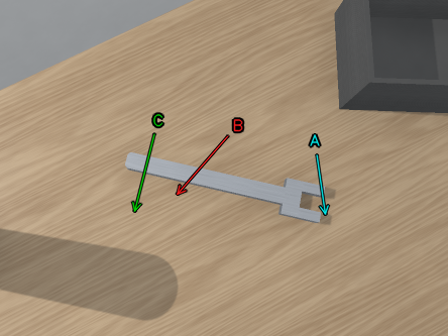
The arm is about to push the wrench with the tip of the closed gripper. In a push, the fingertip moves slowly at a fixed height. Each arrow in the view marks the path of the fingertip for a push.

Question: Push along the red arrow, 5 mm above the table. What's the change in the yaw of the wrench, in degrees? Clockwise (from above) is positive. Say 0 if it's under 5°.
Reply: -19
